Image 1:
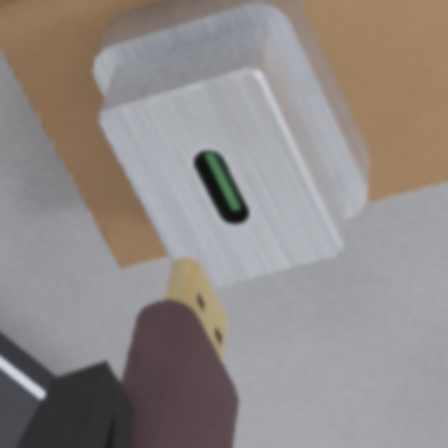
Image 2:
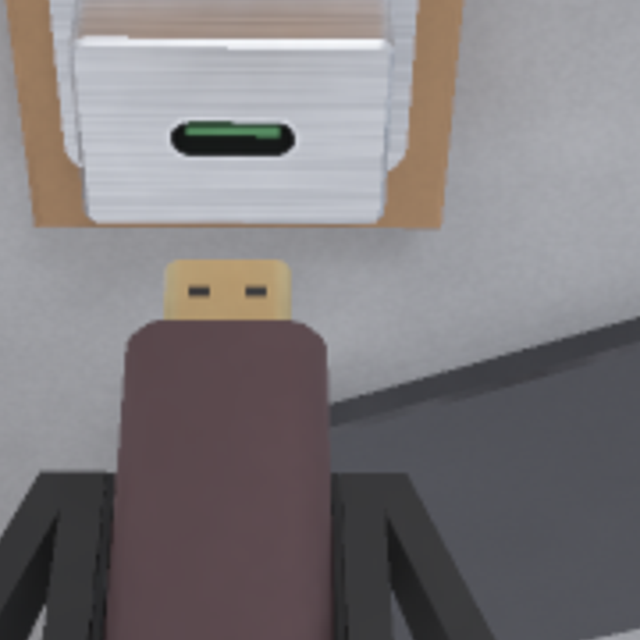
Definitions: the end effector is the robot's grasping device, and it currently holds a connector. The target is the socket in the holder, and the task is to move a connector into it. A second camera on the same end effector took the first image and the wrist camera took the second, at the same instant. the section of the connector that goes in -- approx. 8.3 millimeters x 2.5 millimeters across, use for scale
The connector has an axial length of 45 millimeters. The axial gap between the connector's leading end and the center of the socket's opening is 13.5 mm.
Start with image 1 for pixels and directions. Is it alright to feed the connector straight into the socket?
Yes. It's lined up and straight, so guide it straight in.
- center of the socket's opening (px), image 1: (221, 187)
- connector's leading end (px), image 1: (201, 292)
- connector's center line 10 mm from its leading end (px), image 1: (183, 387)
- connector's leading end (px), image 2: (228, 270)
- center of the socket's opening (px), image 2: (232, 138)
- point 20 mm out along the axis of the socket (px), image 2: (227, 339)
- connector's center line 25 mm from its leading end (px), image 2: (221, 570)
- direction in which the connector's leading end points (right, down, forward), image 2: [0.00, -0.77, 0.64]
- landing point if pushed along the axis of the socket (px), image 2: (231, 139)
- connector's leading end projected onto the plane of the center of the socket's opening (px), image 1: (220, 187)
